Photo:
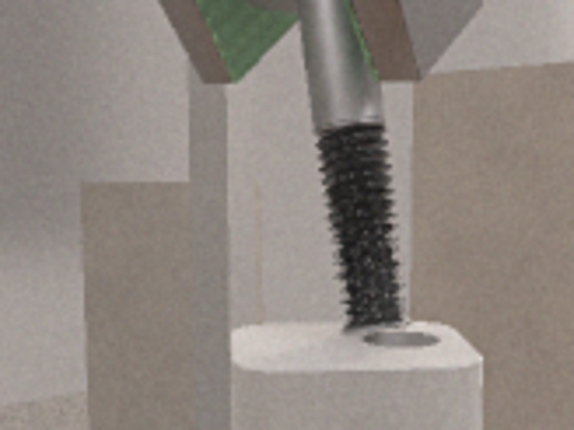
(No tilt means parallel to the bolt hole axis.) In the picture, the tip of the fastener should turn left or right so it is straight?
left

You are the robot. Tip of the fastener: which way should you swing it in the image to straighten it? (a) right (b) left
b

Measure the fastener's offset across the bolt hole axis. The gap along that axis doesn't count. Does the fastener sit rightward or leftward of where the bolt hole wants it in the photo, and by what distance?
Leftward, 3 mm

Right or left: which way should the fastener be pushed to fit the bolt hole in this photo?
It should be pushed to the right.

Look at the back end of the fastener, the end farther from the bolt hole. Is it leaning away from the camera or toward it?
Away

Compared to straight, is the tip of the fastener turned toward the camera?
Yes

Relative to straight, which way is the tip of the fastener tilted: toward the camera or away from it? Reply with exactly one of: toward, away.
toward
